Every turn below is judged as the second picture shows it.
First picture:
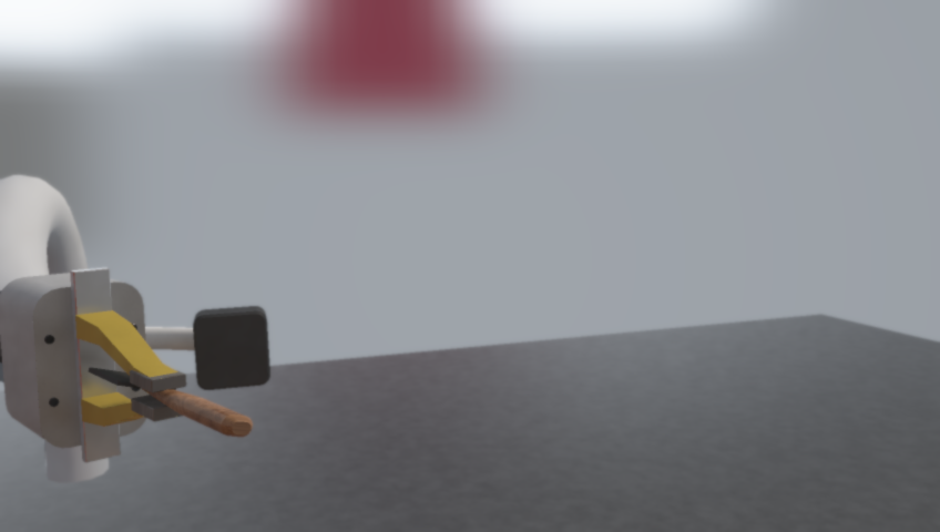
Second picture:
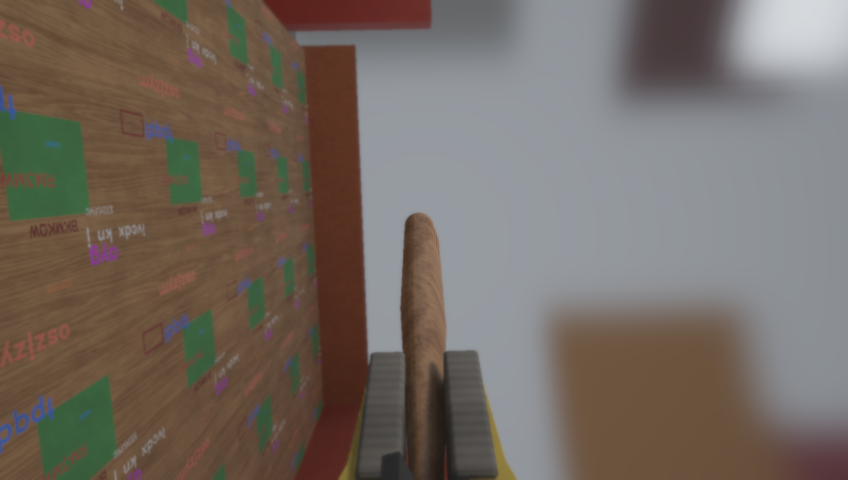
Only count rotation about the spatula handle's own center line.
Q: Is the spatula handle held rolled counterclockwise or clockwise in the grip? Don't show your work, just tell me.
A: Counterclockwise
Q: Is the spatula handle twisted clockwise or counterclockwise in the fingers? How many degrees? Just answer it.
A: 18 deg counterclockwise
